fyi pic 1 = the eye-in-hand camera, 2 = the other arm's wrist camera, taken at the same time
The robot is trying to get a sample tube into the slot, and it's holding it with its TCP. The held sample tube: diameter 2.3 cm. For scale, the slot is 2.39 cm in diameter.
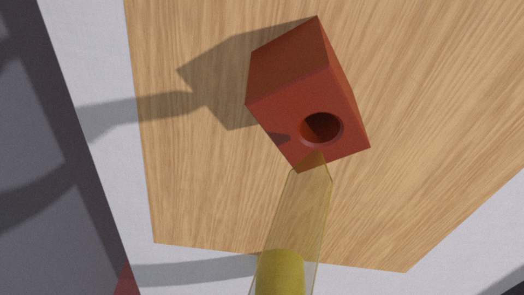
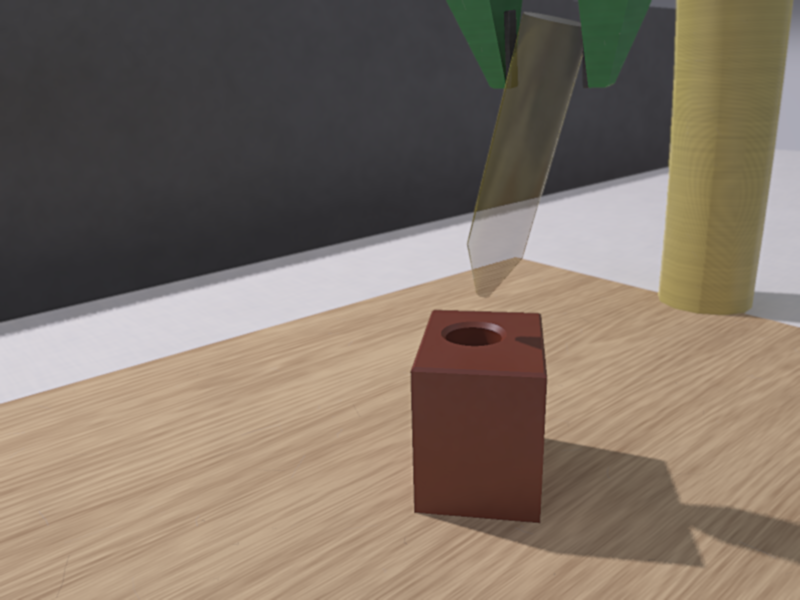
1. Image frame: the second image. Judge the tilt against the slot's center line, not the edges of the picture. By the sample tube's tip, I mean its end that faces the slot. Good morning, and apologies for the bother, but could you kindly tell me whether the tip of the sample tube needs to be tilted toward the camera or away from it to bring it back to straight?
Toward
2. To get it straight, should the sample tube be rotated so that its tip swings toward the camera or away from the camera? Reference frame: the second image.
Toward the camera
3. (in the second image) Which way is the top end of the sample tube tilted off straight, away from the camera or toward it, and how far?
Toward the camera, 9 degrees
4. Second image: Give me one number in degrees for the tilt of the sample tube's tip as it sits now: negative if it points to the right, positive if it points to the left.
+13°
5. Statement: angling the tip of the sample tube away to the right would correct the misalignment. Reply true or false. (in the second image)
true
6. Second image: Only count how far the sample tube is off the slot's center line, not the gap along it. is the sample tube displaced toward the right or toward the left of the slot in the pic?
toward the right
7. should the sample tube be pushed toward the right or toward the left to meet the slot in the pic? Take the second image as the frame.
toward the left
